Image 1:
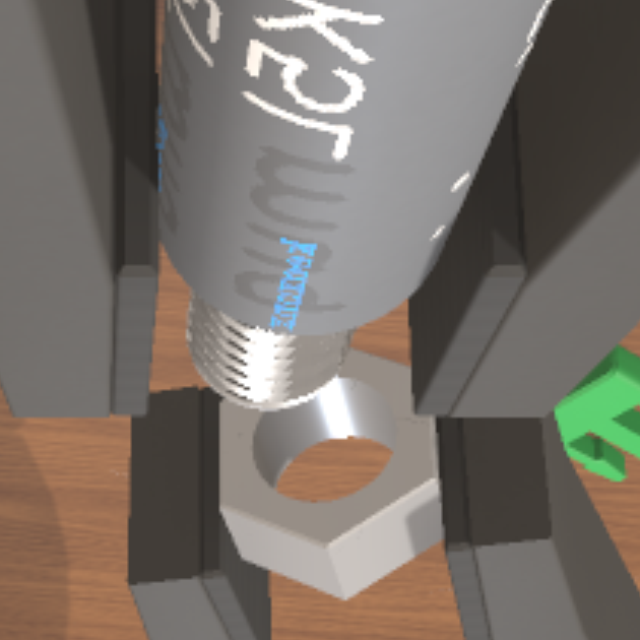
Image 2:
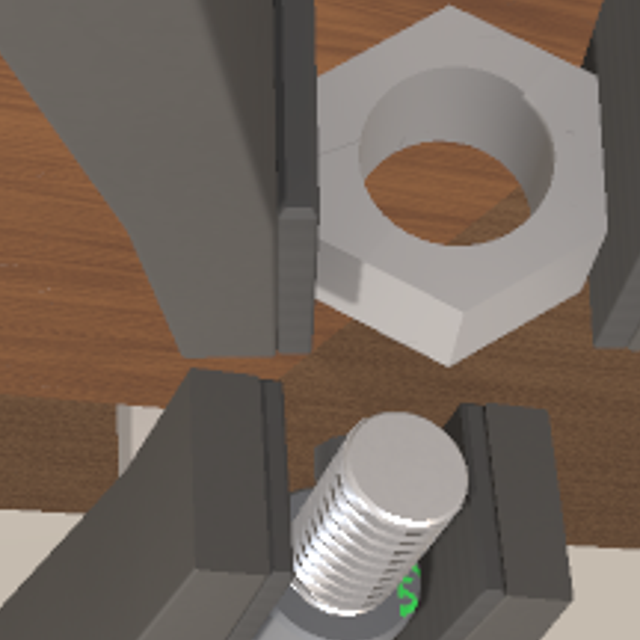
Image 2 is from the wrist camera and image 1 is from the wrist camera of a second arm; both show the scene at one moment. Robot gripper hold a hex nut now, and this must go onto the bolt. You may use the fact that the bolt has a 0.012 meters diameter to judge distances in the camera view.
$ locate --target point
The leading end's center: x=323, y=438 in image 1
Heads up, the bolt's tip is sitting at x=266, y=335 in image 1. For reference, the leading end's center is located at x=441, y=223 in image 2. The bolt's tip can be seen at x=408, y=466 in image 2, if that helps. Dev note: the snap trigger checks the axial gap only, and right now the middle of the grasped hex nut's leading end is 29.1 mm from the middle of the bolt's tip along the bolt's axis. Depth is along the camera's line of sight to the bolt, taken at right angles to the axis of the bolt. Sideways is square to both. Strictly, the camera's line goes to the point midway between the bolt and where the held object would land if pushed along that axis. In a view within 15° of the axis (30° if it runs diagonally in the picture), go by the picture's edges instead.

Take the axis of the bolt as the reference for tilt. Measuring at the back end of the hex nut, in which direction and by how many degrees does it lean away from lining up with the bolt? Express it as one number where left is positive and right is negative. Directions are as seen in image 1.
-20°
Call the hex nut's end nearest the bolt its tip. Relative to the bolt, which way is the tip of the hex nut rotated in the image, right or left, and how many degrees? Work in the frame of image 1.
Left, 20 degrees
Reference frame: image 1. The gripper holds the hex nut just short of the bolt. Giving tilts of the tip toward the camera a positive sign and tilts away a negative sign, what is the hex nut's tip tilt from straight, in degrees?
-7°
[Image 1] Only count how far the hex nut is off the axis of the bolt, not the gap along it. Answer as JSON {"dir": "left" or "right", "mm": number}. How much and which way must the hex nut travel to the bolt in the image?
{"dir": "left", "mm": 7}
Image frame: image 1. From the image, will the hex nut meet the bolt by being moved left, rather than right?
Yes
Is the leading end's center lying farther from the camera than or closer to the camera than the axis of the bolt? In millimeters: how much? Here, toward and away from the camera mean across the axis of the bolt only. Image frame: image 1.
5 mm farther
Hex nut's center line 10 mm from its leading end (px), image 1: x=341, y=494
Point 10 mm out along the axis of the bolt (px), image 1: x=253, y=388
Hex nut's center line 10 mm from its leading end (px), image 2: x=456, y=156
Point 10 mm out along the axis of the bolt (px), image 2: x=450, y=407
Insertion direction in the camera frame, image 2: [-0.28, 0.42, 0.86]
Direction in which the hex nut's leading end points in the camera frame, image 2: [0.01, 0.23, 0.97]
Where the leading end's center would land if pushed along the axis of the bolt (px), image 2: x=318, y=427
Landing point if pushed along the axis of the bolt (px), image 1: x=377, y=297
